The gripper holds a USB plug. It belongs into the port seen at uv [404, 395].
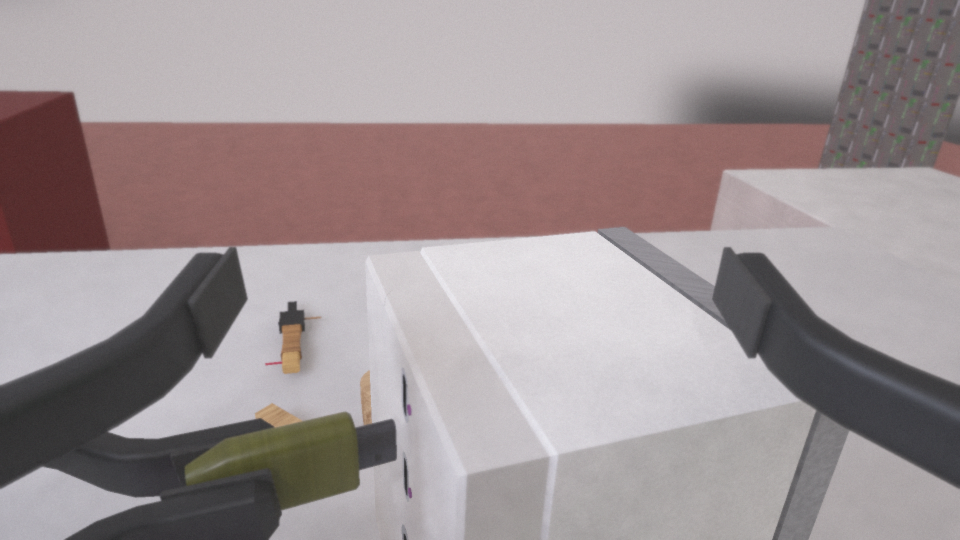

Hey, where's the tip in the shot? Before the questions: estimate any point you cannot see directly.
(394, 439)
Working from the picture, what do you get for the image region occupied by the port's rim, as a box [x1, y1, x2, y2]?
[402, 374, 406, 416]
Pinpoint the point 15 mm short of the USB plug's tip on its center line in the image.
(304, 462)
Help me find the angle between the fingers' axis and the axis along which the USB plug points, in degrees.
10.5°
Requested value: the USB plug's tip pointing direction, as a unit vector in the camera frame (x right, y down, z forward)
[0.91, -0.14, 0.39]
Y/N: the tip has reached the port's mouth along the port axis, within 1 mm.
no
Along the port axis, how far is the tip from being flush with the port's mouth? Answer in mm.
4.0 mm
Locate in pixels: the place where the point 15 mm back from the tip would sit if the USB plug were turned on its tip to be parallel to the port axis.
(303, 457)
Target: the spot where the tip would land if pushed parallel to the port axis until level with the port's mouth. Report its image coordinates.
(417, 435)
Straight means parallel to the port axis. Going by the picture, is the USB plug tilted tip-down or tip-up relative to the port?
tip-up
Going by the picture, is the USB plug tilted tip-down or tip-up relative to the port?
tip-up
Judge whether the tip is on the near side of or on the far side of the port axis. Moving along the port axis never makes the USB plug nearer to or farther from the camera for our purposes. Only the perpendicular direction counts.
near side
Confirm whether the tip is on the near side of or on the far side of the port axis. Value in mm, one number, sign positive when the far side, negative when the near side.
-6.5
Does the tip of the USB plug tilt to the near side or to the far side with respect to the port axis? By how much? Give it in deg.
far side, 3.7°
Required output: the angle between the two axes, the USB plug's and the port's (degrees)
4.9°
